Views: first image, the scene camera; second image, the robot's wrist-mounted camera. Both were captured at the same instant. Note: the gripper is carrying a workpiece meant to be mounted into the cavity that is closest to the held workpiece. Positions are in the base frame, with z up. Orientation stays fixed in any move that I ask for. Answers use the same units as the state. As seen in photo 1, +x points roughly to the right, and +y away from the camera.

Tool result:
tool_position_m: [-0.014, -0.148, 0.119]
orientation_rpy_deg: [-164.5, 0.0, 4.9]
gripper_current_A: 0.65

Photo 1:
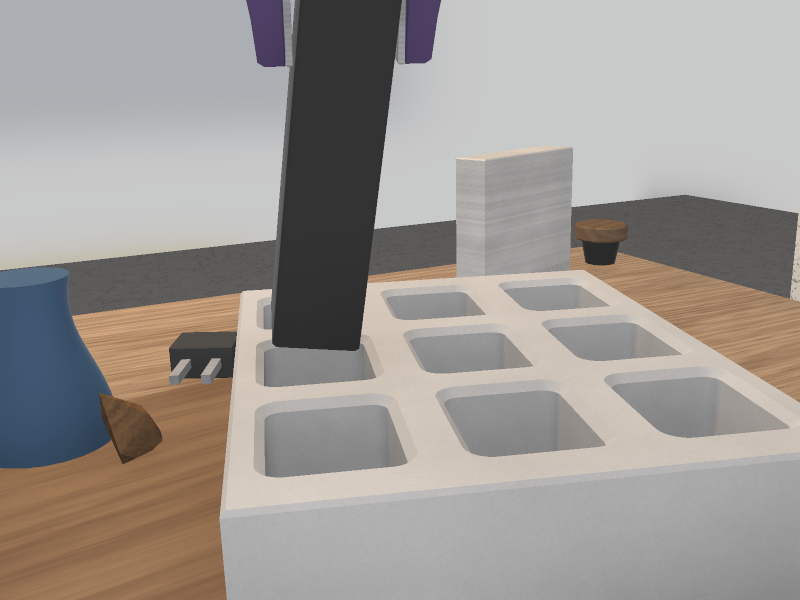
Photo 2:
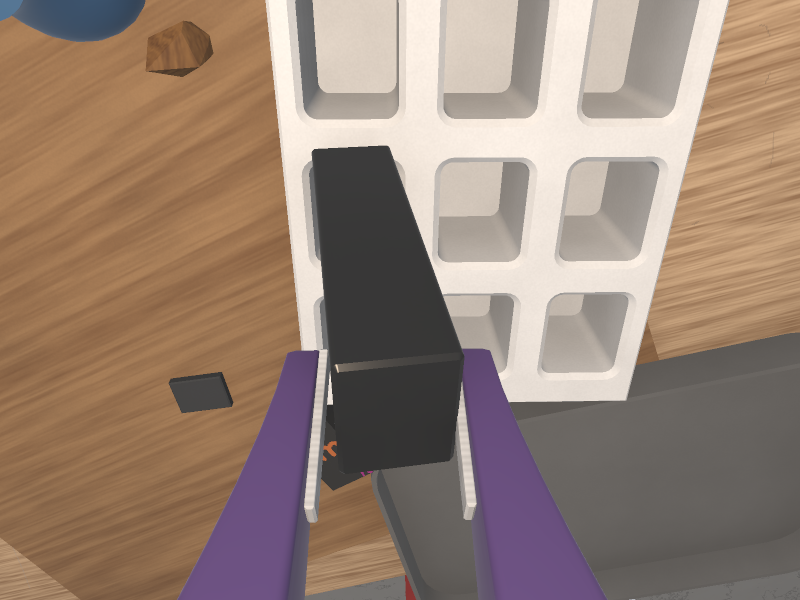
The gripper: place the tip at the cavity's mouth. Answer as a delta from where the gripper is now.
[0.001, -0.010, -0.005]
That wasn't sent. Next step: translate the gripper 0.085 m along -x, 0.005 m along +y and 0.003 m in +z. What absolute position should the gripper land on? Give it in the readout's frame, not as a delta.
[-0.099, -0.143, 0.122]
